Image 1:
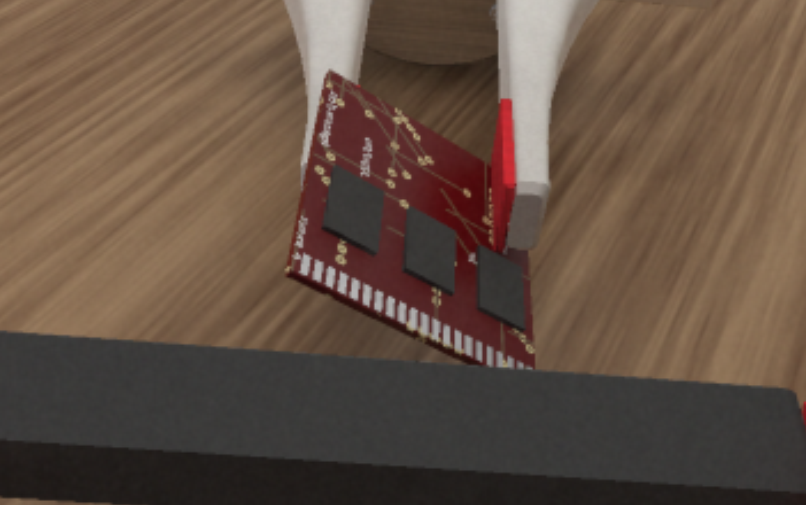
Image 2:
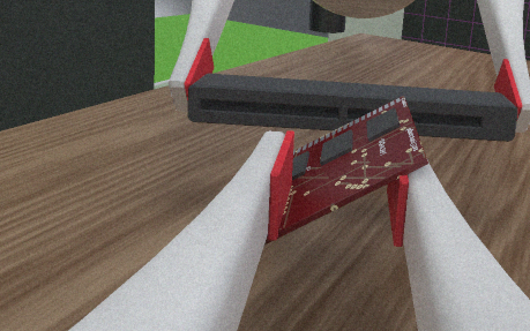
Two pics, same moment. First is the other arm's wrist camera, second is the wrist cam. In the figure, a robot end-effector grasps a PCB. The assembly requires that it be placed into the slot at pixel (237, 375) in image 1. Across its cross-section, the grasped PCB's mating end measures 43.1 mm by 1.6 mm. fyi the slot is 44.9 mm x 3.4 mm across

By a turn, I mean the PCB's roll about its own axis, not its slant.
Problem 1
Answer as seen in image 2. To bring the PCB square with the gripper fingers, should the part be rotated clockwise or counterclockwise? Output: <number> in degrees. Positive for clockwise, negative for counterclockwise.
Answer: 32

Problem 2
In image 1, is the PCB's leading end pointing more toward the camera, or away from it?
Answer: toward

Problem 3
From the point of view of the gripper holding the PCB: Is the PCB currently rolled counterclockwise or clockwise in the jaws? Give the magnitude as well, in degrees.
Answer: 32 deg counterclockwise

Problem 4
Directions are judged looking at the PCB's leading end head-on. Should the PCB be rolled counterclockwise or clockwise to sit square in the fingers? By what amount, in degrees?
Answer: 32 deg counterclockwise
